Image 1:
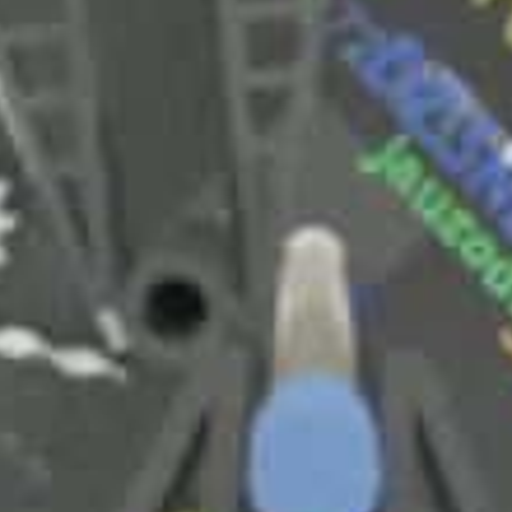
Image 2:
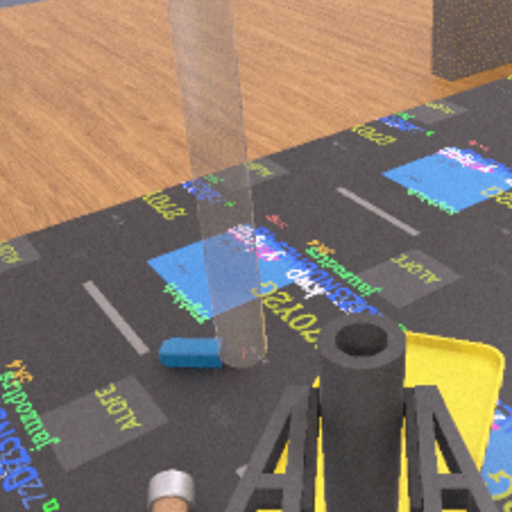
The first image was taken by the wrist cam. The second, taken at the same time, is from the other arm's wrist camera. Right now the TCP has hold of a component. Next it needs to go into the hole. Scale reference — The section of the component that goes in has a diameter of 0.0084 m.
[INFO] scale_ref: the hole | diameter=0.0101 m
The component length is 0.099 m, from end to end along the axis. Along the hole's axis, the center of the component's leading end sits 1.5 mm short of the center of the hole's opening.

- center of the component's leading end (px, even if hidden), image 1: (312, 256)
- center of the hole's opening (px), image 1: (174, 310)
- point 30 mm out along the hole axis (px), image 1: (150, 357)
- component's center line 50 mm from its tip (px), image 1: (313, 335)
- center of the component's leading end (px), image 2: (243, 354)
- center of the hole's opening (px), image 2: (361, 339)
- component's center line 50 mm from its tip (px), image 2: (207, 71)
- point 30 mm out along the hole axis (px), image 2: (361, 193)
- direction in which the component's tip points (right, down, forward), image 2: [0.00, 0.82, 0.58]
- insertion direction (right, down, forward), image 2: [0.00, 0.81, 0.59]
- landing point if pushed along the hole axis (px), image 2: (244, 360)
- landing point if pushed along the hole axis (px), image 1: (313, 254)
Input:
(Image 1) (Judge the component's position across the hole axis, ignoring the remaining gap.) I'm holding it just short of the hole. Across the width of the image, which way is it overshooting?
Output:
To the right.
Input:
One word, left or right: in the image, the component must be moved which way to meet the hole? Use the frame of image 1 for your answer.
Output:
left
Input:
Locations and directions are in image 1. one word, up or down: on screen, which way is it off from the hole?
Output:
up
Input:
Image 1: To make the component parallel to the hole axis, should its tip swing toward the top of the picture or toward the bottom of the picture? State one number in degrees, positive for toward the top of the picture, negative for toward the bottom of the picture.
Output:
-1
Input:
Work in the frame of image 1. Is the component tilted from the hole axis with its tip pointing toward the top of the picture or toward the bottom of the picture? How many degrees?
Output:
up, 1°
